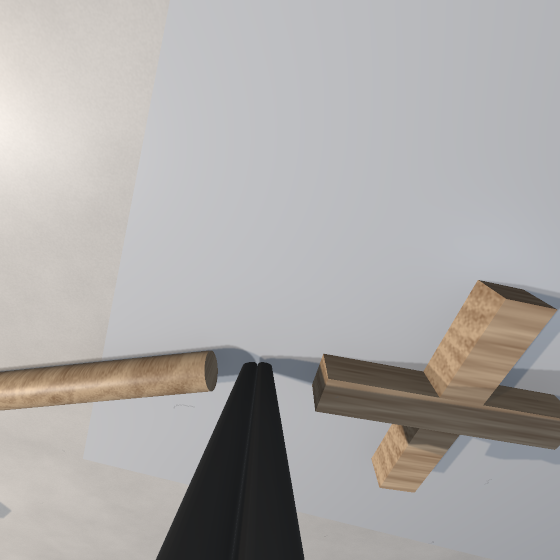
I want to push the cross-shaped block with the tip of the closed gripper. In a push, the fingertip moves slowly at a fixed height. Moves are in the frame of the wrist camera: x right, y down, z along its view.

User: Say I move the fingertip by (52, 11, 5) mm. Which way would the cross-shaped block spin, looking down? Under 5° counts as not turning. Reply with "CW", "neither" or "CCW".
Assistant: neither

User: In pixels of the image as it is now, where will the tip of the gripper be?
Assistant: (368, 387)

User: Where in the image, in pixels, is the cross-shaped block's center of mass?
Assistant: (441, 402)

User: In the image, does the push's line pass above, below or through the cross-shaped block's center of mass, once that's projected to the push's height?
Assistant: Through it

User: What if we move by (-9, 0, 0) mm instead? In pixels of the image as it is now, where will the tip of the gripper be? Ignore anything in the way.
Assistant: (237, 367)

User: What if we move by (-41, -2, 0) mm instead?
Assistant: (167, 364)
